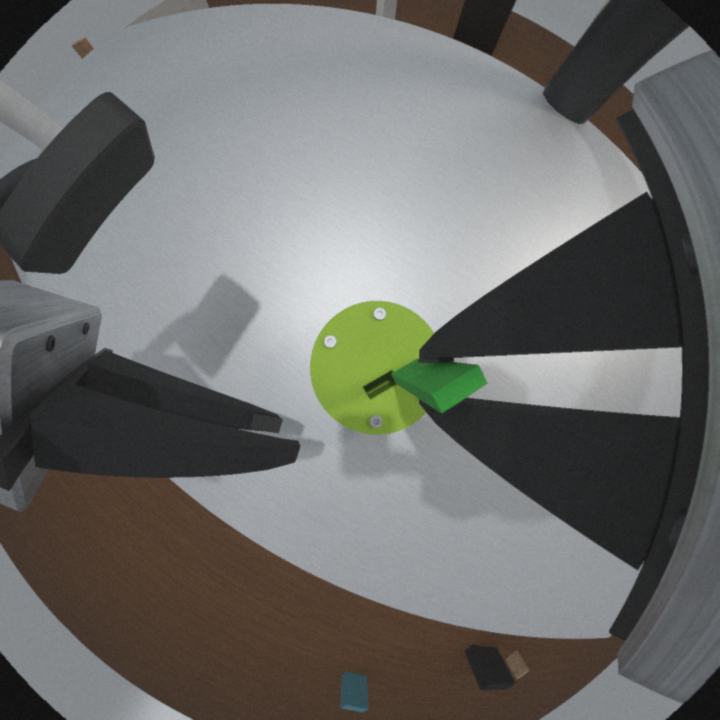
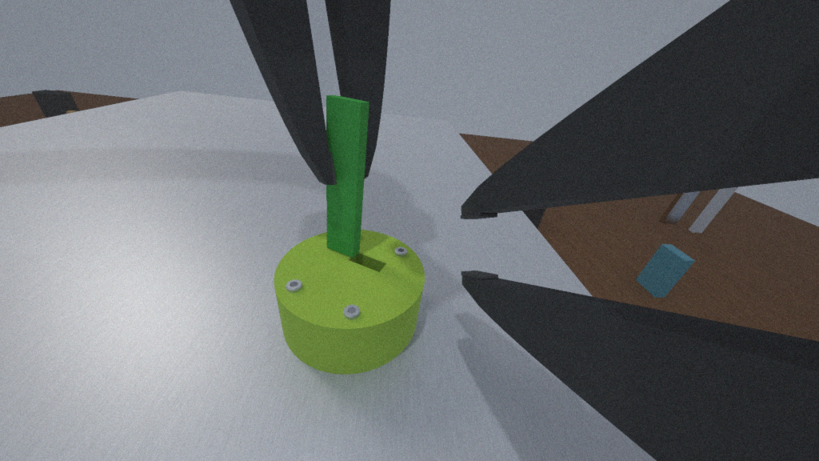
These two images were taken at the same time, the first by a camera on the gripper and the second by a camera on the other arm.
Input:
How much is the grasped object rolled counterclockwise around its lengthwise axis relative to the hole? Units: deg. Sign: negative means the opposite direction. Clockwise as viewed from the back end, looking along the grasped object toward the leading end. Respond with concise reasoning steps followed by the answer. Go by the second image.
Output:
Across its leading end, its midline runs from [330, 245] to [356, 255]
Matched to the hole, that would run from [330, 245] to [356, 255]
So it's rolled about 0°
Final answer: 0
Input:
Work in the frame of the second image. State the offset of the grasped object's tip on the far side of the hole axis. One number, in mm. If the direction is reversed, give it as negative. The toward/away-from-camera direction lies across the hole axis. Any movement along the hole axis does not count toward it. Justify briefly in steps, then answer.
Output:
Leading end at [343, 250], hole at [367, 261]
Gap along the axis ≈ 0.4 mm
Pushed straight in, it lands at [343, 250]
Its miss has a component of 10.3 px away from the camera
Scale that way ≈ 1.18 px/mm
Offset = 10.3 / 1.18 = 8.7 mm
Final answer: 8.7
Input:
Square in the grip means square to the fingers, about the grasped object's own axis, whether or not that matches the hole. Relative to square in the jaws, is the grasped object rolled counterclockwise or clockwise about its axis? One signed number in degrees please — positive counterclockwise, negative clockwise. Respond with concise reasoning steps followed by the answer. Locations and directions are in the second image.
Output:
Across its leading end, its midline runs from [330, 245] to [356, 255]
Square in the fingers, that would run from [336, 242] to [350, 258]
So it's rolled about 30° counterclockwise
Final answer: 30
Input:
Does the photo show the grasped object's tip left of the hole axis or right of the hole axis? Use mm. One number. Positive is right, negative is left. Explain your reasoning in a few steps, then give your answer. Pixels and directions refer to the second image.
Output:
Leading end at [343, 250], hole at [367, 261]
Gap along the axis ≈ 0.4 mm
Pushed straight in, it lands at [343, 250]
Its miss has a component of 24.7 px left
Scale that way ≈ 1.93 px/mm
Offset = 24.7 / 1.93 = 12.8 mm
Final answer: -12.8
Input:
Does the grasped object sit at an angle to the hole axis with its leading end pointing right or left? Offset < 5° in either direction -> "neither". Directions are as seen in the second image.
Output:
neither
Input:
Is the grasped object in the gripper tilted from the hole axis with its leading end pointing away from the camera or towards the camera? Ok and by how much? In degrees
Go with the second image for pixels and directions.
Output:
Towards, 3°
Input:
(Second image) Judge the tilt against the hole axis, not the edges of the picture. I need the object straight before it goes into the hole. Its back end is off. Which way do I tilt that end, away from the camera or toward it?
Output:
Toward the camera.
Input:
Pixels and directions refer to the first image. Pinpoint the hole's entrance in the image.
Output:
[381, 384]
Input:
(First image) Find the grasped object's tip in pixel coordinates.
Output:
[406, 371]
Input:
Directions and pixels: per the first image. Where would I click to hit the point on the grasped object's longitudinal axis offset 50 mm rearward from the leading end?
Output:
[435, 380]
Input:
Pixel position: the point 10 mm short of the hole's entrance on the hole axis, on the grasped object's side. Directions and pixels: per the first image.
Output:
[382, 386]
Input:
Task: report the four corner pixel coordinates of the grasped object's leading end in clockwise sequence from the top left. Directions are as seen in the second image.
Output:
[326, 248], [333, 242], [359, 252], [353, 258]
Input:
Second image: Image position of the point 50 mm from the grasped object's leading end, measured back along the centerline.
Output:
[345, 157]
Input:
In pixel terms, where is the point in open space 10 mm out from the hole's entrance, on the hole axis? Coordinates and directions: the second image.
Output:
[368, 245]
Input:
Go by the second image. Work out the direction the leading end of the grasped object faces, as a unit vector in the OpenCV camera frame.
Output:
[-0.14, 0.86, 0.48]
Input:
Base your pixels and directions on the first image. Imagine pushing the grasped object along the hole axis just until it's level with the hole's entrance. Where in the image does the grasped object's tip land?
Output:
[406, 371]
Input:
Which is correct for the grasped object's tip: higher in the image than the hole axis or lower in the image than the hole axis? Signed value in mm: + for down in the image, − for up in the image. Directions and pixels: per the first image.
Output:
-7.2
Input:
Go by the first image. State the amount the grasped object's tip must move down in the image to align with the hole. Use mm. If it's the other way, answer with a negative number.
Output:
7.2
